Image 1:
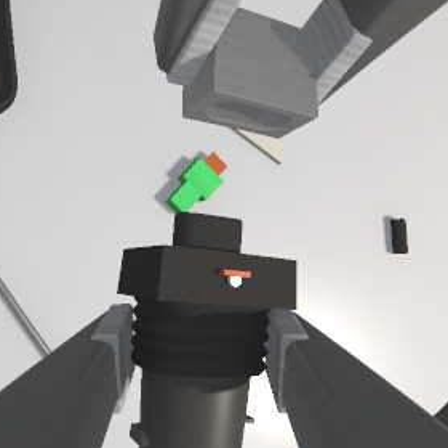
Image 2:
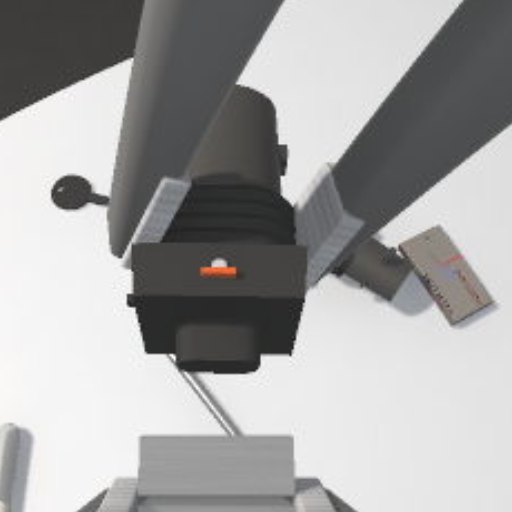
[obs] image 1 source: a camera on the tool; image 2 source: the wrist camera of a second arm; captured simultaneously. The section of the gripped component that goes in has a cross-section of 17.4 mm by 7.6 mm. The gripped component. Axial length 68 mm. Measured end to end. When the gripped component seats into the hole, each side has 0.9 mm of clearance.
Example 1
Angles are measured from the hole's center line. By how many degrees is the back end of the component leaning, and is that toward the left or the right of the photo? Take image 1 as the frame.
4°, toward the left.
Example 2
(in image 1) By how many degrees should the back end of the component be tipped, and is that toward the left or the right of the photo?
4°, toward the right.
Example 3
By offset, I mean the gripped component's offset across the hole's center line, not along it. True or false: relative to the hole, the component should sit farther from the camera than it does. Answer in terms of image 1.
False
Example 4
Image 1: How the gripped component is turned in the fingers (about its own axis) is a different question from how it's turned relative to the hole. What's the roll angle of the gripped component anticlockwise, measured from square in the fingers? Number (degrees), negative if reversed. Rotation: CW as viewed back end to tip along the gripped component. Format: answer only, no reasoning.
-25
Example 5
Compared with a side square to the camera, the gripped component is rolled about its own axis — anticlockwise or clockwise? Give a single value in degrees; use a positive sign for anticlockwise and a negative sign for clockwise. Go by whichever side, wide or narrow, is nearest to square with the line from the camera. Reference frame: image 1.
-25
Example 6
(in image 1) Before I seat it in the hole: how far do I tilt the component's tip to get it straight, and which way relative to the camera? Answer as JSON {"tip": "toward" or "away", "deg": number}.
{"tip": "away", "deg": 6}
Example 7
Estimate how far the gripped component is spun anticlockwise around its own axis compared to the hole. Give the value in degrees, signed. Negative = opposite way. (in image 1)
1
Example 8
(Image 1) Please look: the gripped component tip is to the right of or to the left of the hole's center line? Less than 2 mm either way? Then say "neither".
Left
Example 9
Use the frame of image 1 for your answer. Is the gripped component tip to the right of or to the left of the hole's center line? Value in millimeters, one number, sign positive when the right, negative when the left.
-9.2
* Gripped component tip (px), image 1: [209, 216]
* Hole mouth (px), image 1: [250, 117]
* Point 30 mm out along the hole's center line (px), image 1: [250, 251]
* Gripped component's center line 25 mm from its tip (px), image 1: [201, 320]
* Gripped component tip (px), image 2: [218, 367]
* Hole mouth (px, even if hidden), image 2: [217, 442]
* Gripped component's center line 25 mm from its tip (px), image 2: [219, 260]
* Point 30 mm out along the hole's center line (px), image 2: [218, 279]
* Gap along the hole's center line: 18.6 mm
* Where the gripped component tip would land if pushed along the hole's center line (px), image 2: [217, 457]
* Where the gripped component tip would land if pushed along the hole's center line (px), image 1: [210, 145]
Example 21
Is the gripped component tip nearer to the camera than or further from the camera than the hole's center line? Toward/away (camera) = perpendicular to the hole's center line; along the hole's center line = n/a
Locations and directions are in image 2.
Further
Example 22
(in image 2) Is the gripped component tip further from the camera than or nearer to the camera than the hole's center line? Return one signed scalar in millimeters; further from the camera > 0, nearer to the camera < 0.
19.7
